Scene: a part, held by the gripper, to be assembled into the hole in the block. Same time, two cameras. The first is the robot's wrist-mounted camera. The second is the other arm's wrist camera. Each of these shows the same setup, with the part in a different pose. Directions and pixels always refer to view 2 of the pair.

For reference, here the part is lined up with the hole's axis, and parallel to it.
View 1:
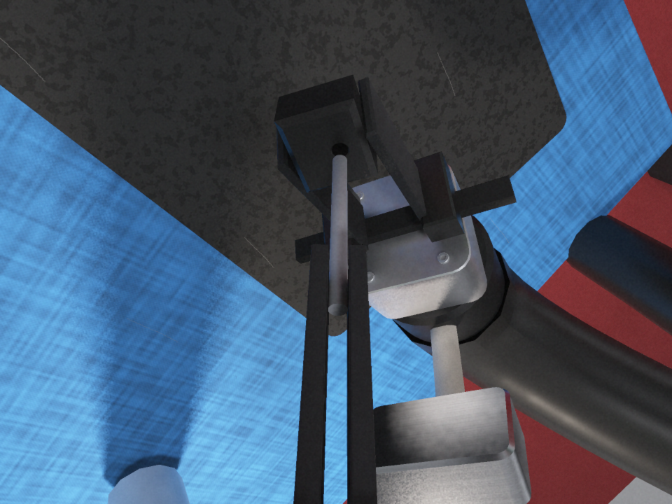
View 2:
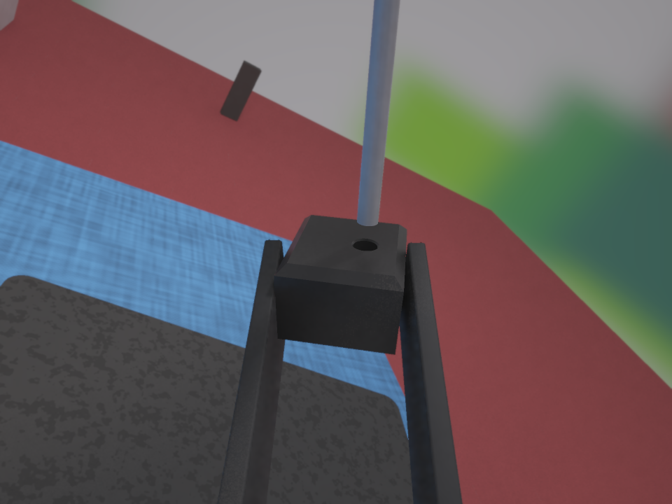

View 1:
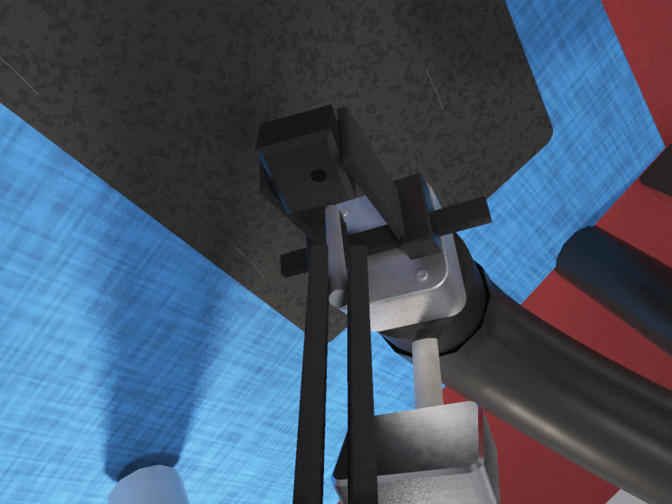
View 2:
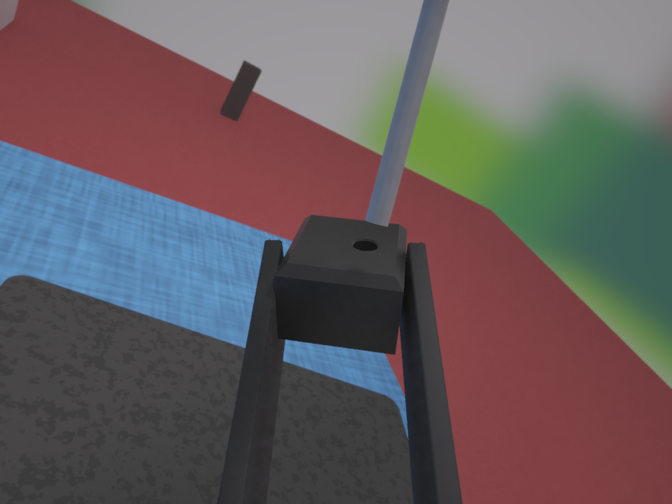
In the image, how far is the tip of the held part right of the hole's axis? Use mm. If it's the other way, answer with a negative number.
2
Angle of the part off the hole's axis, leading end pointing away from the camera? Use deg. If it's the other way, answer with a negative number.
-19
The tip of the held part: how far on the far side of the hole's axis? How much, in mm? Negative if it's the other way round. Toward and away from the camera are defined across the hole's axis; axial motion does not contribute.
-8
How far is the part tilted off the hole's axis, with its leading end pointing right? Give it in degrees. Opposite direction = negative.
-10
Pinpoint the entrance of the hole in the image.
(365, 244)

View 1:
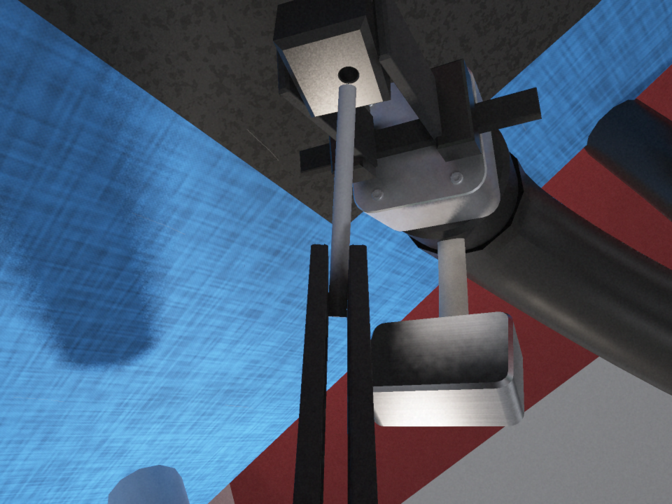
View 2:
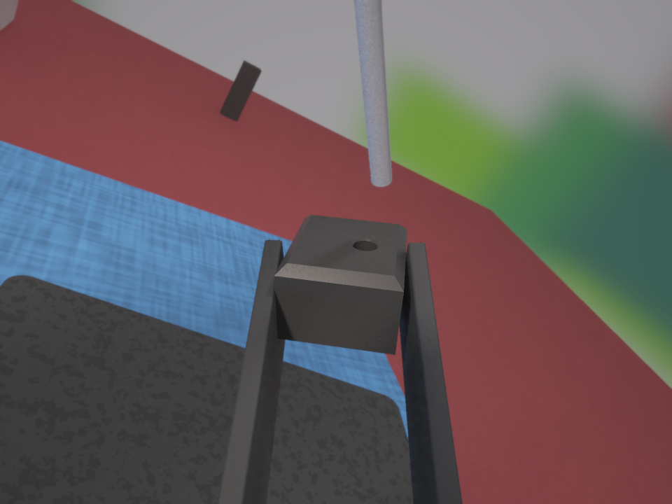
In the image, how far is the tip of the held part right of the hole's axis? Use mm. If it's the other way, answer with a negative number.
2
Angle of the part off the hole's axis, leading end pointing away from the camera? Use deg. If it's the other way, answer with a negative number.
19
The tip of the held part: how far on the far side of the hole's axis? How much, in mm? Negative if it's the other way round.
6
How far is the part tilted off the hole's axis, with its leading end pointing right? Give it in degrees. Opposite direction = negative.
8
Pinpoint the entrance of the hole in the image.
(365, 244)

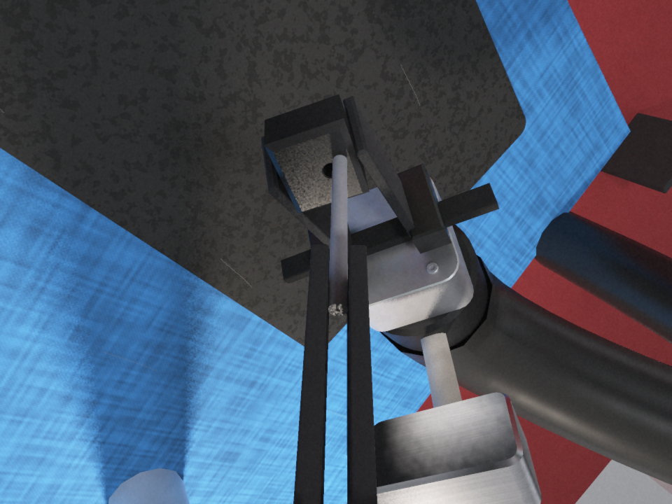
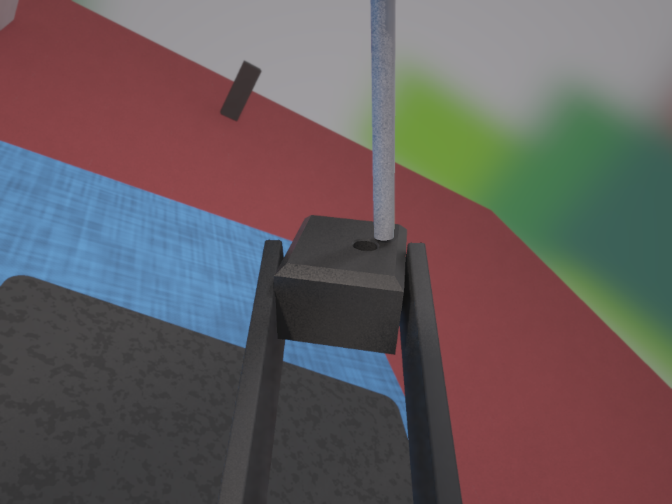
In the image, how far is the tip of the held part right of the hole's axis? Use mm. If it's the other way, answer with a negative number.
4
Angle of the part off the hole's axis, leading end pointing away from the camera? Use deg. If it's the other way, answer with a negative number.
-1
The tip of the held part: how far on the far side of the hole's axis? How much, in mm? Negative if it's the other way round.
3
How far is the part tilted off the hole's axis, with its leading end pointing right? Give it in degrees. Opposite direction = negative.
6
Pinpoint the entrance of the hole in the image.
(365, 244)
